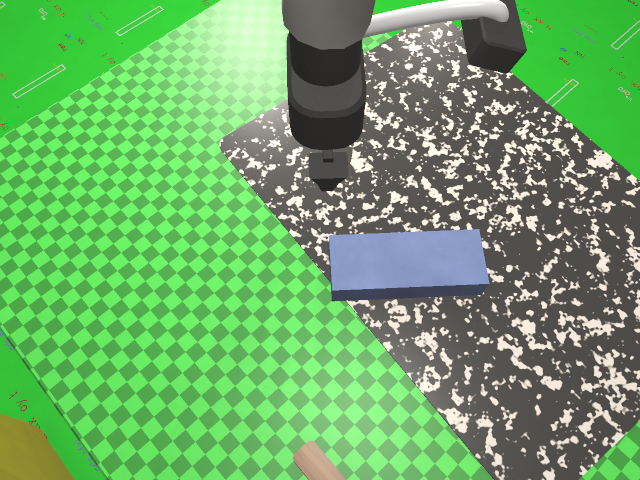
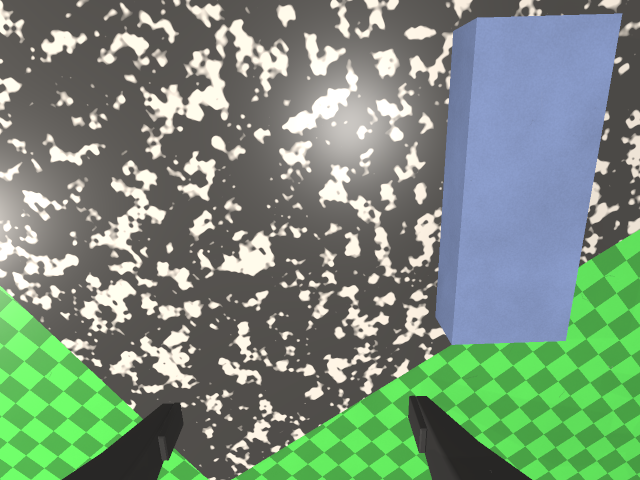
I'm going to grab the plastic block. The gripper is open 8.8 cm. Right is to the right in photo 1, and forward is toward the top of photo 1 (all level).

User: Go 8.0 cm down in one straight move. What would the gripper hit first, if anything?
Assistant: The table
